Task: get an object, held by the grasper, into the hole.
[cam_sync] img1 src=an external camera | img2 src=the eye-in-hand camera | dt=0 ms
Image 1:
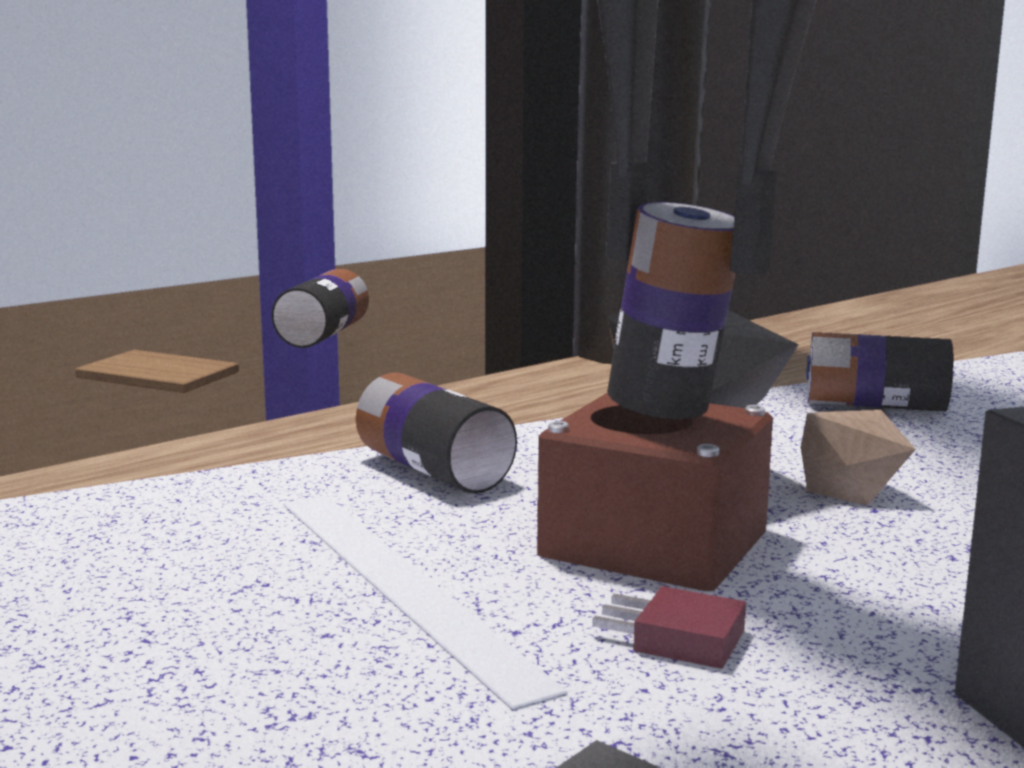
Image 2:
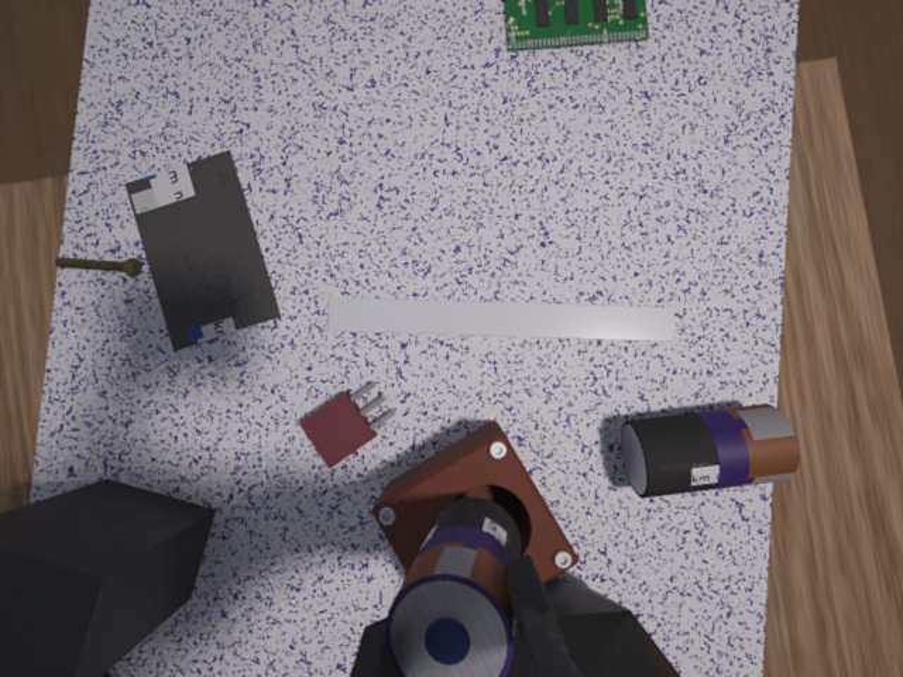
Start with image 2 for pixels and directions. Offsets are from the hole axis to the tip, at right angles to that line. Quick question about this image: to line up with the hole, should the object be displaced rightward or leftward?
It should be displaced rightward.
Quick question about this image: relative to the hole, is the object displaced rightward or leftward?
It's displaced leftward.
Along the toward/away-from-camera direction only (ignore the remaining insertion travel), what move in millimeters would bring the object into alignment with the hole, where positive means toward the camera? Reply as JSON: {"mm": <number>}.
{"mm": 1.8}
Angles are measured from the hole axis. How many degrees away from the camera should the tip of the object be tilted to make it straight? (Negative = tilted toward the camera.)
2°
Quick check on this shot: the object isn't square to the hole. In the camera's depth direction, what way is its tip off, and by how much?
Toward the camera, 2°
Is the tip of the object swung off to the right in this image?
Yes.
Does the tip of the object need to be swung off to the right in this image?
No.
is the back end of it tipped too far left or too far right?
left
